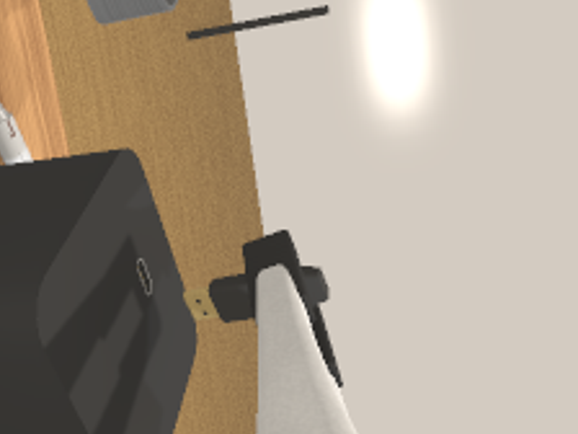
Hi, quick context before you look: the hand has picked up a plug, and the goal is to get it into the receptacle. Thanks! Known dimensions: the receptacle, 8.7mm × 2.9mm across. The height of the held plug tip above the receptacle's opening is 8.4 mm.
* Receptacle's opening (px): (144, 276)
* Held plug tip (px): (190, 305)
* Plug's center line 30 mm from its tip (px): (316, 284)
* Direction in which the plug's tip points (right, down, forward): [-0.89, 0.20, 0.40]
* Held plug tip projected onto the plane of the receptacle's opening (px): (156, 307)
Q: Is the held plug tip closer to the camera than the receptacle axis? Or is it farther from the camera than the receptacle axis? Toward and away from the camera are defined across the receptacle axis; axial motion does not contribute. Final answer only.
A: Farther
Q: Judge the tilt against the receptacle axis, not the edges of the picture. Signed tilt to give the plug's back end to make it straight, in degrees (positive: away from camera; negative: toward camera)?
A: +6°
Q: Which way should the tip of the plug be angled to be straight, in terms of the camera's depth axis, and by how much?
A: Toward the camera, 6°
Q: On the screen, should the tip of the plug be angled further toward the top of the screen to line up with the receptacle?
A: Yes
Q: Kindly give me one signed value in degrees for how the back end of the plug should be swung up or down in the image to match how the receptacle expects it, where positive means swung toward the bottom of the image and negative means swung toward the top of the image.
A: +6°
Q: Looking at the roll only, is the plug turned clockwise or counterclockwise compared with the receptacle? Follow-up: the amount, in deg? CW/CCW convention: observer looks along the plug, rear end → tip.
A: Hard to tell from this view: probably between 21 deg clockwise and 13 deg counterclockwise. I'd look again from closer, or from another side.
